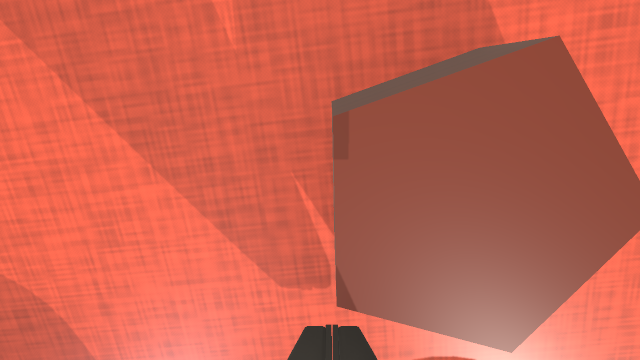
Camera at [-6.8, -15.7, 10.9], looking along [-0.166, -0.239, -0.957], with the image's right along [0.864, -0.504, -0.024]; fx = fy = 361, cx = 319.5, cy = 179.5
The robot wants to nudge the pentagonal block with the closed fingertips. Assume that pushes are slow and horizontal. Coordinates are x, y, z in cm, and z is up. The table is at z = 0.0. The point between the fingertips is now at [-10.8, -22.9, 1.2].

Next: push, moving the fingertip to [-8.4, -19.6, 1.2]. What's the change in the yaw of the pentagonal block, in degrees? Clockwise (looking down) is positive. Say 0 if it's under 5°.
17
